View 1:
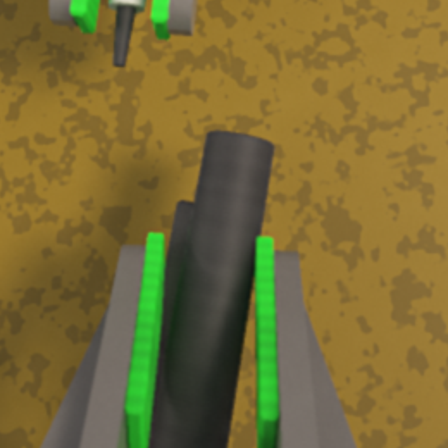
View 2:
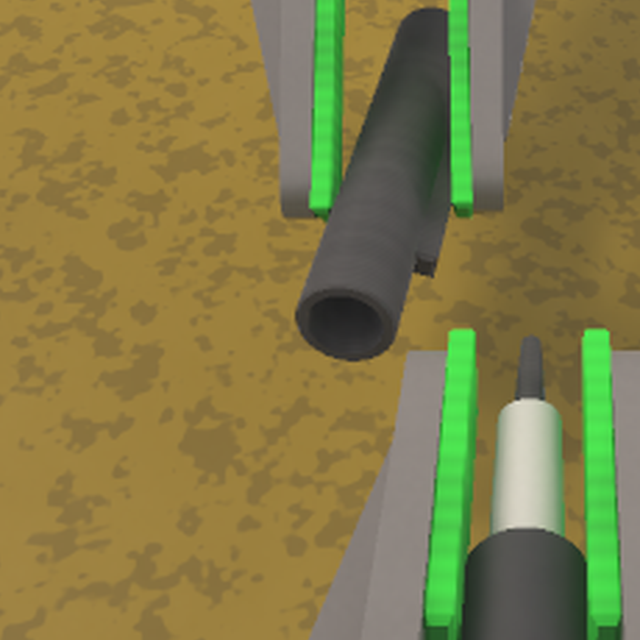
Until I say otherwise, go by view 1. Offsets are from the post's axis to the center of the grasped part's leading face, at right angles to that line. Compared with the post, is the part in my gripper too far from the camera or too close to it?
It's too far from the camera.

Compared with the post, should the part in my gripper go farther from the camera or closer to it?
It should go closer to the camera.

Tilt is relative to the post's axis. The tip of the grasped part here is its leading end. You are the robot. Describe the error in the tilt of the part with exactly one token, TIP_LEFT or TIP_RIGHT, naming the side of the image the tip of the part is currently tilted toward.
TIP_RIGHT

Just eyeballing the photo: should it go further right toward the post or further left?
It should go further left.

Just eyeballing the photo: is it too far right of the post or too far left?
It's too far right.

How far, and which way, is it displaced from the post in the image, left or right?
19.2 mm right
